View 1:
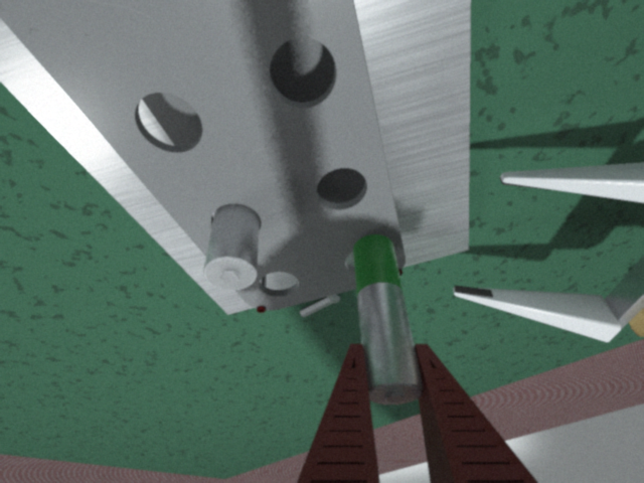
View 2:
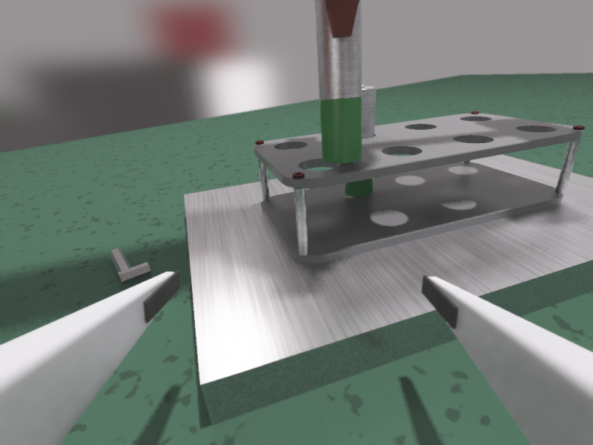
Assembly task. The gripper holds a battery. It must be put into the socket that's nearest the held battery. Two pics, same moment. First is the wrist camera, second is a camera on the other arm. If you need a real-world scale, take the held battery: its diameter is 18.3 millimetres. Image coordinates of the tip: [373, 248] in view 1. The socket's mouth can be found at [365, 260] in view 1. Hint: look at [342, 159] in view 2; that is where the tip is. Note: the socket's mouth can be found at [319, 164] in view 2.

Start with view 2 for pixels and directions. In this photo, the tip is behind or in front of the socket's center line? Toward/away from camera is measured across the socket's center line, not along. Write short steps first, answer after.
View 2: tip at [342, 159], socket at [319, 164]
View 1: tip at [373, 248], socket at [365, 260]
Let g be the gap along the axis, d the offset away from view 2's camera, and s the offset to the right in view 2
s ≈ 10.6 mm
In view 2 it looks 1.5 mm out along the axis: 0.96 g + 0.28 d - 0.01 s = 1.5
In view 1 it looks 4.6 mm across the axis (right is positive): -0.94 d + 0.35 s = 4.6
Solving: g = 1.9 mm, d = -0.9 mm
=> In front
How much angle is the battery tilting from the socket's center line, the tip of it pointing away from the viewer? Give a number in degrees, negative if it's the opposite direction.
-6
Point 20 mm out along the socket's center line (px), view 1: [374, 294]
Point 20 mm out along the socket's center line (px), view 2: [317, 120]
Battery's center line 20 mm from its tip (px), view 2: [340, 114]
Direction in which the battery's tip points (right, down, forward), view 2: [0.07, 0.93, 0.35]
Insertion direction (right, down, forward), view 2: [0.07, 0.90, 0.44]
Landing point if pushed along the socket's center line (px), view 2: [342, 163]
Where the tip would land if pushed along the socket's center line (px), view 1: [372, 245]
